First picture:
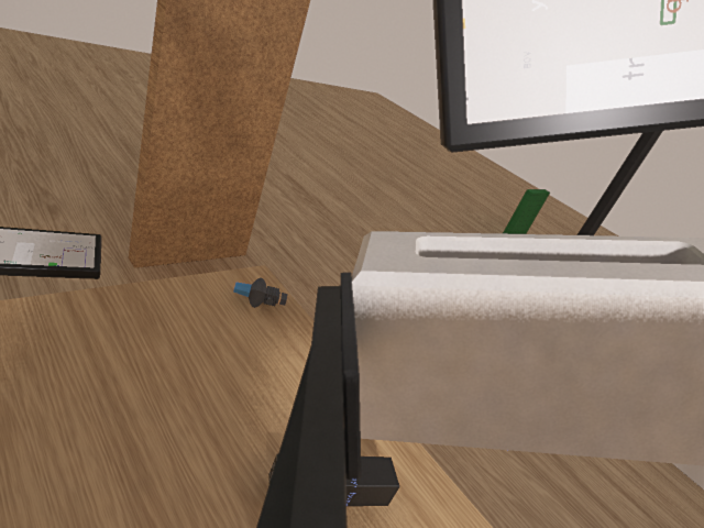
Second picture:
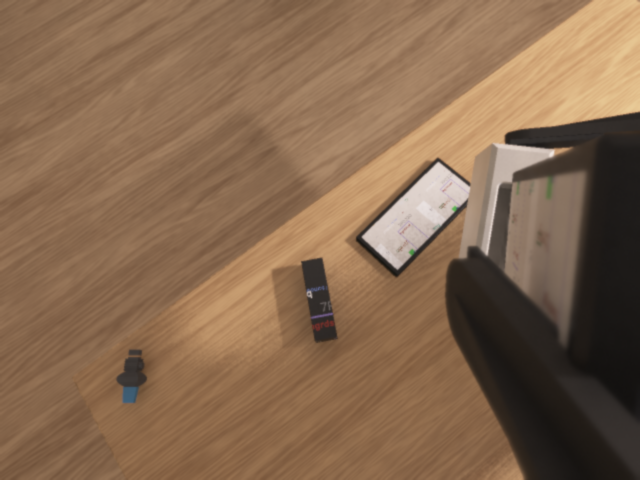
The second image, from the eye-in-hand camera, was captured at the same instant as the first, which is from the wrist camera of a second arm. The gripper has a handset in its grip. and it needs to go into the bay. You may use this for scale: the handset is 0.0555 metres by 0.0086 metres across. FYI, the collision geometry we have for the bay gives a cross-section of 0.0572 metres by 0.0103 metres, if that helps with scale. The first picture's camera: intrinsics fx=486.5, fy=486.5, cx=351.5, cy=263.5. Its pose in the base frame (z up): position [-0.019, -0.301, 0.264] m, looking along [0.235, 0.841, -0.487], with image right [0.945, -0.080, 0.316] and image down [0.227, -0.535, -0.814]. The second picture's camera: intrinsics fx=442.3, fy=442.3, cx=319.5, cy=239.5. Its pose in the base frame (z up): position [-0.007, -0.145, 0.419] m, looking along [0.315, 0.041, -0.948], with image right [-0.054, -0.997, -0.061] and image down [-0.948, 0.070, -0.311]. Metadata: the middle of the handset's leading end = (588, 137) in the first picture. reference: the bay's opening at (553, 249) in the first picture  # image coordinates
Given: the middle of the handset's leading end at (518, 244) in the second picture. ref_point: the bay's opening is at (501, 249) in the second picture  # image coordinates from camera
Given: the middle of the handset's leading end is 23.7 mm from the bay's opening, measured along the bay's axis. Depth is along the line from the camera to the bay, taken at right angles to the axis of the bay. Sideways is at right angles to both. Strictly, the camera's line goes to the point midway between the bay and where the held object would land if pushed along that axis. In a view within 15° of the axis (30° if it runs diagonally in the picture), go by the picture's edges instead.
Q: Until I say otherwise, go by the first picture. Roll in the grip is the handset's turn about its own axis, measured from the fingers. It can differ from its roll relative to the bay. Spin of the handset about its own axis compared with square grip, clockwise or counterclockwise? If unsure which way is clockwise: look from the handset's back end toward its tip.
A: clockwise
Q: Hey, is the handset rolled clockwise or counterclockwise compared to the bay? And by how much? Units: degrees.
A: counterclockwise, 5°
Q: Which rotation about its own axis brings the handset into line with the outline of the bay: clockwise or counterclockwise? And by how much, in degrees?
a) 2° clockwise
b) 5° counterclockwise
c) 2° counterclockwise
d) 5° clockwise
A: d
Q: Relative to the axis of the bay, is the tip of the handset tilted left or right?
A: right
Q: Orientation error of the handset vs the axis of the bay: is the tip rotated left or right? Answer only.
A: right
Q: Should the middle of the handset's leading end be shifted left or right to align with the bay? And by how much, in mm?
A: left, 3 mm
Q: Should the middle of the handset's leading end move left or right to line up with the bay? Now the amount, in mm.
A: left, 3 mm
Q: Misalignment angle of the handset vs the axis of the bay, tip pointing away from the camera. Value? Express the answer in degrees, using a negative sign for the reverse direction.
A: -7
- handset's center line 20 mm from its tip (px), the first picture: (591, 23)
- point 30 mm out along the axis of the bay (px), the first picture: (577, 102)
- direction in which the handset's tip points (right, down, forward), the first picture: [0.11, 0.96, 0.27]
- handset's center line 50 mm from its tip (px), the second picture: (535, 266)
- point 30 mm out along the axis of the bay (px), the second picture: (521, 253)
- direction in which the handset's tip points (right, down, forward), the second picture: [0.32, -0.11, 0.94]
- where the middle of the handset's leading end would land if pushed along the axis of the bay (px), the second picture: (502, 242)
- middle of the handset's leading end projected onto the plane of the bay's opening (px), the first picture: (569, 250)
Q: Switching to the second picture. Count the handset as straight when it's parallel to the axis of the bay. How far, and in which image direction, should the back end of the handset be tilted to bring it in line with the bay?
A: 10° to the right
